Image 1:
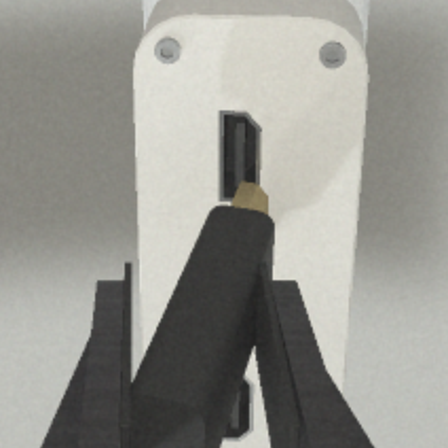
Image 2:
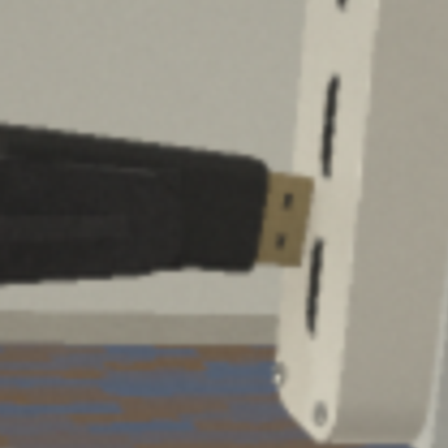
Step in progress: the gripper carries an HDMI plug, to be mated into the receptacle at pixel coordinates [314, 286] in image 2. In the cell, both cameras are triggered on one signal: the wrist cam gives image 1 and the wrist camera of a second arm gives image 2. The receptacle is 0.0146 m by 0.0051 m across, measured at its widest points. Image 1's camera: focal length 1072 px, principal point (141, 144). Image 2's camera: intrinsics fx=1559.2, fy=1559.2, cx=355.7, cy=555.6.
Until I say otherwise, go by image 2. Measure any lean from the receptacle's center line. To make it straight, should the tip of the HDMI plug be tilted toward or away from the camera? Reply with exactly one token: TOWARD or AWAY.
TOWARD
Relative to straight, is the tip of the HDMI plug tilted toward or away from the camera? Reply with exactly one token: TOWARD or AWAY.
AWAY
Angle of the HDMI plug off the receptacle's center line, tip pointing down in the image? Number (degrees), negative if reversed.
3
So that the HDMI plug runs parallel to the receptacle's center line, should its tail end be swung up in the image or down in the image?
Down
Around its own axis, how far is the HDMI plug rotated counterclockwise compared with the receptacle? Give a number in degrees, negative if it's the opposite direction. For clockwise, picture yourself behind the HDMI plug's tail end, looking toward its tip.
-1
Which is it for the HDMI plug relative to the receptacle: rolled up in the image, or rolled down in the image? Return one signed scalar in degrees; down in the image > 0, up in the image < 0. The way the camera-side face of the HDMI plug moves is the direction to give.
1
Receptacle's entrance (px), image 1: (239, 157)
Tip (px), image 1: (254, 219)
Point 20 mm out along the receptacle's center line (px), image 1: (232, 224)
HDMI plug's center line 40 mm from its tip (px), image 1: (185, 395)
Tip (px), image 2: (302, 221)
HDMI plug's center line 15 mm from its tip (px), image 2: (215, 211)
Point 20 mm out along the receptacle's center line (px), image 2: (190, 281)
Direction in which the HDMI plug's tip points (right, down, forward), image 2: [0.87, -0.01, 0.49]
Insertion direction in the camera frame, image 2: [0.95, -0.01, 0.32]
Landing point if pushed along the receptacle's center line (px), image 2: (315, 222)
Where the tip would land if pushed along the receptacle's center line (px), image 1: (254, 212)
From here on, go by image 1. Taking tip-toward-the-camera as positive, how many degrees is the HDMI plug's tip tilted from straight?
5 degrees
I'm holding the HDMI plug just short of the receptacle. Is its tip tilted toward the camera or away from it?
Toward the camera.
